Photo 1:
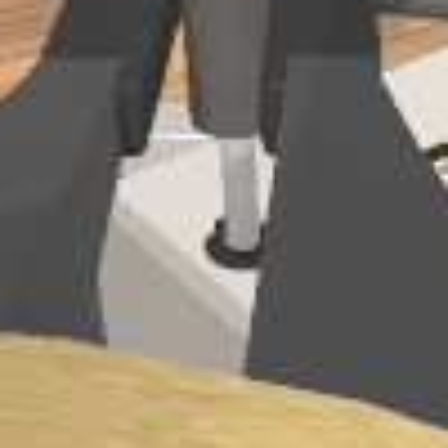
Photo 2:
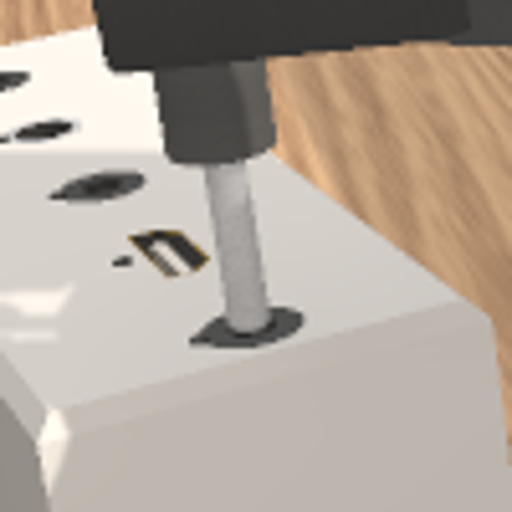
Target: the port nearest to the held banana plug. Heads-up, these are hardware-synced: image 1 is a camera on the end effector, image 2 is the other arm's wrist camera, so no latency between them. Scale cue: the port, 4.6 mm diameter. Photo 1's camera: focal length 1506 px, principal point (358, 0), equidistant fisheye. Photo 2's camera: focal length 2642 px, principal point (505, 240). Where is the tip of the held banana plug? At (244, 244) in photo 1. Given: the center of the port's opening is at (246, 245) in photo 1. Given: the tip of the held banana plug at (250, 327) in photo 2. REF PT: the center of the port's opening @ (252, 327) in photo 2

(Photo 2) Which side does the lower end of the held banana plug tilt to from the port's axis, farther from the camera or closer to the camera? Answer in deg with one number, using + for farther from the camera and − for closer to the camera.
0.1
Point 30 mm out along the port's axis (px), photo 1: (233, 20)
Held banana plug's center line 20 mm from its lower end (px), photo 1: (234, 99)
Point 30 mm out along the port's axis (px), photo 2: (202, 22)
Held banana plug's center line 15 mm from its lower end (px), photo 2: (226, 177)
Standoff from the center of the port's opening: 0.2 mm
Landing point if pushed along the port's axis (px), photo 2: (250, 328)
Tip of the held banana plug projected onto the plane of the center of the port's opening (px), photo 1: (244, 245)

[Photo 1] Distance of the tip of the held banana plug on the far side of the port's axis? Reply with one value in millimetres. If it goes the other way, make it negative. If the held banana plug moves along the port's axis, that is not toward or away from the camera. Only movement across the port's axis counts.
0.0

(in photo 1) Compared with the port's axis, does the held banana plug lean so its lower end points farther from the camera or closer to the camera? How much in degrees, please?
0.1° farther
